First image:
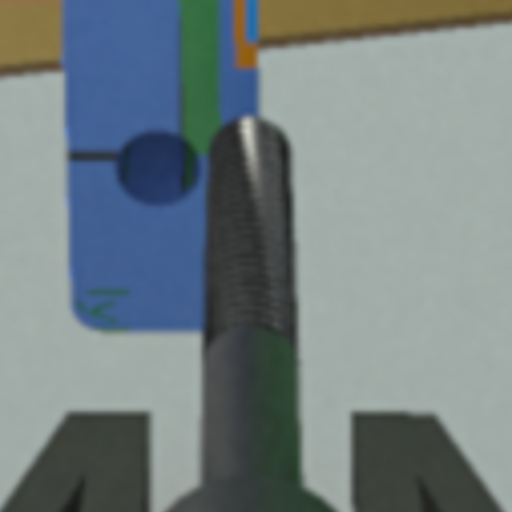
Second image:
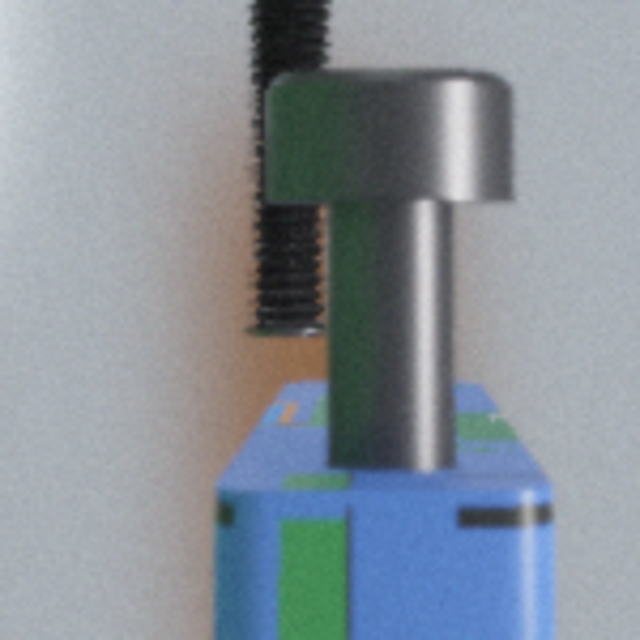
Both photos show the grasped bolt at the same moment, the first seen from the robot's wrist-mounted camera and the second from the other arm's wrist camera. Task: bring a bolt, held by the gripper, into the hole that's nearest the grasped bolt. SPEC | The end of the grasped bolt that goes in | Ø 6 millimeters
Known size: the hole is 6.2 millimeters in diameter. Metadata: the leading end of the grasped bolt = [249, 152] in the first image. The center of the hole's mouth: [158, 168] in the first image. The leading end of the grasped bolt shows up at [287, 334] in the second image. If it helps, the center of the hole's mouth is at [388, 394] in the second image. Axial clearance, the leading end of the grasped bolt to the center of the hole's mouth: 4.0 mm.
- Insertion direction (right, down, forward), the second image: [0.00, 0.98, -0.18]
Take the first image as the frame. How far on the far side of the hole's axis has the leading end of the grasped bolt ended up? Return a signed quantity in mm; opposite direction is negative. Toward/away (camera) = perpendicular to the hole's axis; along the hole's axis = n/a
-4
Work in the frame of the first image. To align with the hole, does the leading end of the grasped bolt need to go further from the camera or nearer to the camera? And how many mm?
4 mm further
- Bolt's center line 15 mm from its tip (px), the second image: [289, 103]
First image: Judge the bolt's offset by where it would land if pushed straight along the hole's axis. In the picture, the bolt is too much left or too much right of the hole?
Too much right
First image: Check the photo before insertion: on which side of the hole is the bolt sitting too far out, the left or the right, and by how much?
The right, 6 mm
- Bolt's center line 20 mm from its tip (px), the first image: [250, 336]
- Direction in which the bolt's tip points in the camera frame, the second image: [0.00, 0.98, -0.18]
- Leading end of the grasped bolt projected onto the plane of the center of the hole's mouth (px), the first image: [249, 120]
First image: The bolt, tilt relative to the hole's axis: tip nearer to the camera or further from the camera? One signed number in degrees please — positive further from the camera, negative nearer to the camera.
0
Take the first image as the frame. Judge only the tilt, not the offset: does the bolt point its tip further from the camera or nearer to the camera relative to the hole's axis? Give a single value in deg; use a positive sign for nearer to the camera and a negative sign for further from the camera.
0
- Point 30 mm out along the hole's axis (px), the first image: [138, 459]
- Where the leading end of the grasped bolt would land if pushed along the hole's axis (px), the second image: [287, 398]
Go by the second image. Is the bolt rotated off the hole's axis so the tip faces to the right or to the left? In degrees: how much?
0°
